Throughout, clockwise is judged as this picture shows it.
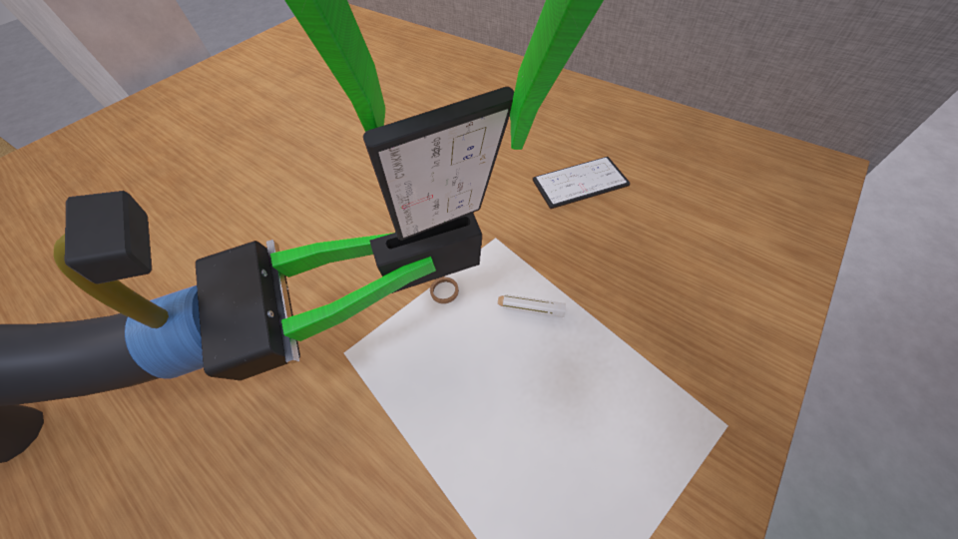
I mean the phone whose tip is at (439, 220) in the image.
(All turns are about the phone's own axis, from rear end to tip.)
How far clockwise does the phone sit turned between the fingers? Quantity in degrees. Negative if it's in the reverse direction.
-25
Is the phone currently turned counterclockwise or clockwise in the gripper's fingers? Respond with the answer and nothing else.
counterclockwise
